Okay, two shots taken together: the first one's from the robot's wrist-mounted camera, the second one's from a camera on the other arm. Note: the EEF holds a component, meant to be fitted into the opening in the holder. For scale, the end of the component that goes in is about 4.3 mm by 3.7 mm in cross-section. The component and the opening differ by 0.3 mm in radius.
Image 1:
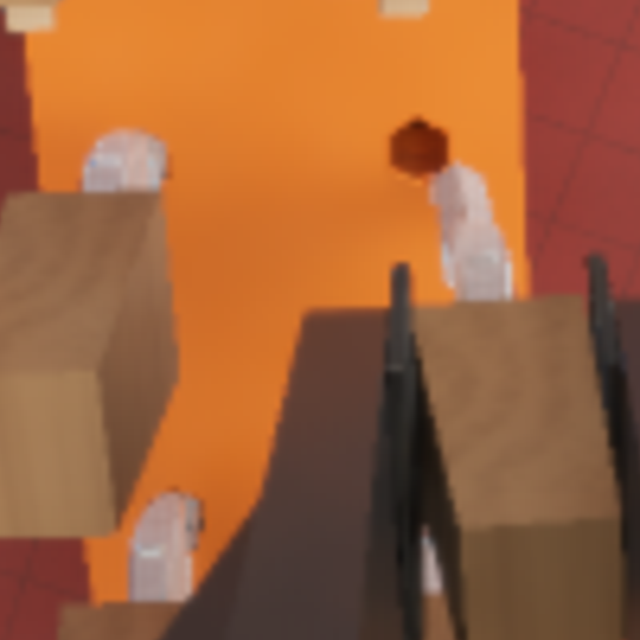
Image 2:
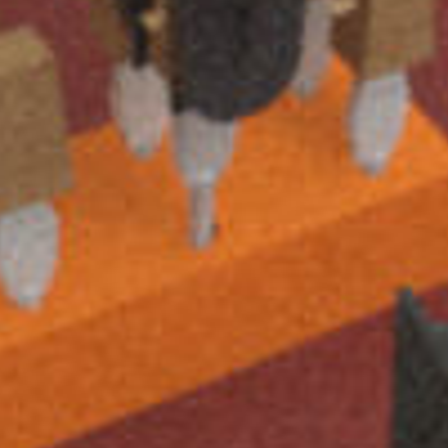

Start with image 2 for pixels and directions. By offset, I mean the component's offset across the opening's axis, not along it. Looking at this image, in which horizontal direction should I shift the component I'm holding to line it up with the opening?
To the right.
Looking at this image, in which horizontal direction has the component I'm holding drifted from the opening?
To the left.
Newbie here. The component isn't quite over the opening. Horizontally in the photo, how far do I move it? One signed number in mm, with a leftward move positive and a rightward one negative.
-1 mm
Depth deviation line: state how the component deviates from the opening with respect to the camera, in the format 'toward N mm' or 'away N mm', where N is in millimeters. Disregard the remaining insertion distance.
toward 4 mm
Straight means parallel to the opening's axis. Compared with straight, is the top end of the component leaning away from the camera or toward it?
Toward
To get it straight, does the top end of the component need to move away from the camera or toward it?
Away
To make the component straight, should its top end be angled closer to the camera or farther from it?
It should be angled farther from the camera.
